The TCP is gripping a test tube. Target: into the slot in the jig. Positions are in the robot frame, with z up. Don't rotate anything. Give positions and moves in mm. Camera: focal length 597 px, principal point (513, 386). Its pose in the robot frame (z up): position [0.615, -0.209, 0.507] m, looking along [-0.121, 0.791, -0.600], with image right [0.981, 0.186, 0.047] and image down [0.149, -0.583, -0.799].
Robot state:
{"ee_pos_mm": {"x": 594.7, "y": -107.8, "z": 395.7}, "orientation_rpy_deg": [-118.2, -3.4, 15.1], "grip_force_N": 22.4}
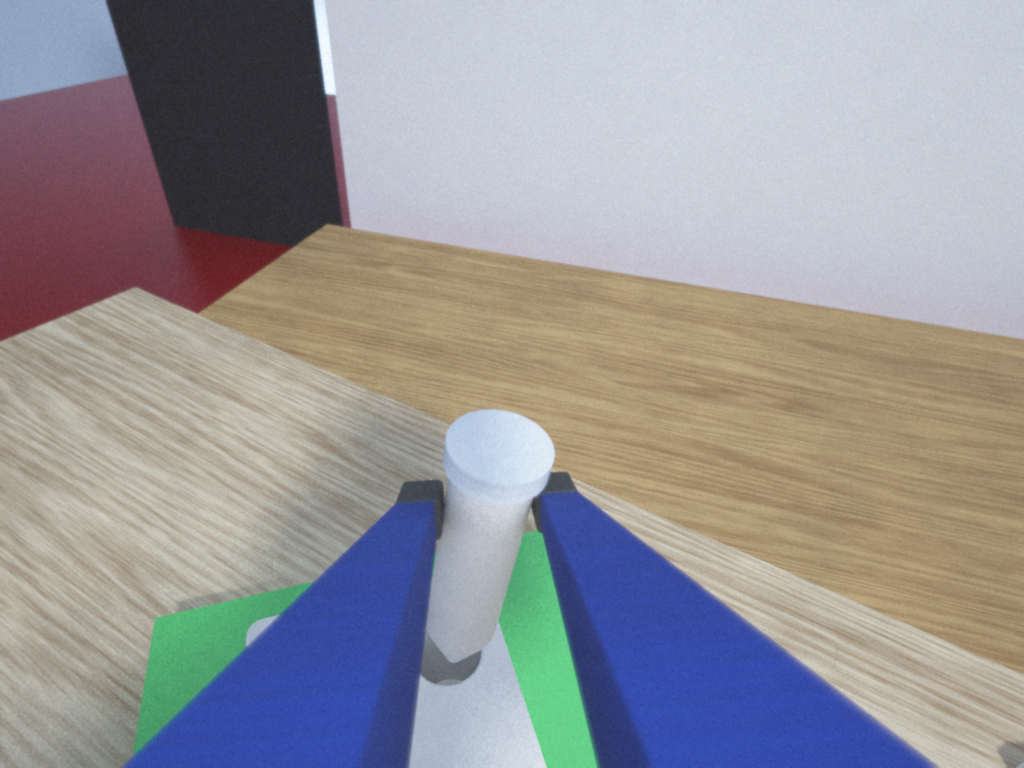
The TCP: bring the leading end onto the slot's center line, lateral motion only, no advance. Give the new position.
{"x": 591.6, "y": -104.0, "z": 395.7}
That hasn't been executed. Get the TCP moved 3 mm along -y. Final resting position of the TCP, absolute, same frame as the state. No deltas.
{"x": 594.7, "y": -110.8, "z": 395.7}
